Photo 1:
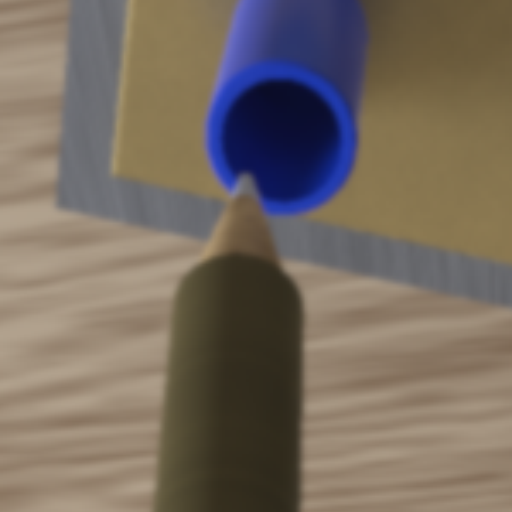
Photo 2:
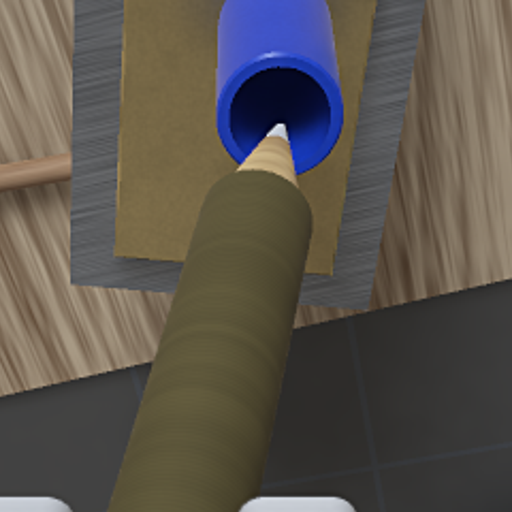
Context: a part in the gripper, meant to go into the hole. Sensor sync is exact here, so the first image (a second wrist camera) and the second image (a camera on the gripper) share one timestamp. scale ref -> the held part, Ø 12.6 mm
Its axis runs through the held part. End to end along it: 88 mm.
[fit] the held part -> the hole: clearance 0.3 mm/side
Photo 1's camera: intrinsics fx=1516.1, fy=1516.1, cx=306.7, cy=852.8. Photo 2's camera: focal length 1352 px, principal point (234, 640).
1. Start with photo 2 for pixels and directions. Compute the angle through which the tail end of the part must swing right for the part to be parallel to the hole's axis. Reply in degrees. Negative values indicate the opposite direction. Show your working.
Leading end at (280, 128)
50 mm back along its center line: (217, 376)
If it were straight, that would be at (293, 350)
The difference has a component of 77.9 px left
At about 10.42 px/mm, that's 77.9 / 10.42 = 7.5 mm
Its tail end leans asin(7.5 / 50) = 9° that way, so its leading end points right
Answer: 9
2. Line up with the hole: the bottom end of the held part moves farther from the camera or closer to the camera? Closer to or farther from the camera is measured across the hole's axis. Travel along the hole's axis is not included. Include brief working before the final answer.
Photo 2: leading end at (280, 128), hole at (279, 118)
Photo 1: leading end at (246, 180), hole at (281, 141)
Let g be the gap along the axis, d the offset away from photo 2's camera, and s the offset to the right in photo 2
s ≈ 0.0 mm
In photo 2 it looks 1.1 mm out along the axis: 0.39 g + 0.92 d = 1.1
In photo 1 it looks 4.2 mm out along the axis: 0.38 g - 0.16 d - 0.91 s = 4.2
Solving: g = 9.8 mm, d = -3.0 mm
Answer: Farther
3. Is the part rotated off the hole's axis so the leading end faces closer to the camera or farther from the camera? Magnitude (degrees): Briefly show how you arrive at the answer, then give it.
Leading end at (280, 128)
50 mm back along its center line: (217, 376)
If it were straight, that would be at (293, 350)
The difference has a component of 24.4 px farther from the camera
At about 8.97 px/mm, that's 24.4 / 8.97 = 2.7 mm
Its tail end leans asin(2.7 / 50) = 3° that way, so its leading end points closer to the camera
Answer: 3° closer
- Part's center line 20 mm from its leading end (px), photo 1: (239, 301)
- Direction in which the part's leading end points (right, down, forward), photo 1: [0.01, -0.83, 0.56]
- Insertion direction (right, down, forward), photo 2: [0.00, -0.69, 0.72]
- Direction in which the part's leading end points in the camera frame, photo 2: [0.14, -0.73, 0.66]
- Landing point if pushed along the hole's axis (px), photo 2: (278, 95)
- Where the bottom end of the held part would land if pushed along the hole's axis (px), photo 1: (254, 140)
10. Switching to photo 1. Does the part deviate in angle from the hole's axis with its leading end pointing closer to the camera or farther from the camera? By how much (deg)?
8° closer
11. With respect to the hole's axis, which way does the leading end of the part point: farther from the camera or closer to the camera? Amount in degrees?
8° closer
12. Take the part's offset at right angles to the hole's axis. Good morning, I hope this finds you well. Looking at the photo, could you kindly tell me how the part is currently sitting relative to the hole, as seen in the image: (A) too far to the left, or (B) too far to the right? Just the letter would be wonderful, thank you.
A
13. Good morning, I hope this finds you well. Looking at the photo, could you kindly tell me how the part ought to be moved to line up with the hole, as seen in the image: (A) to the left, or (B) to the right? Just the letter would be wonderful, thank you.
B
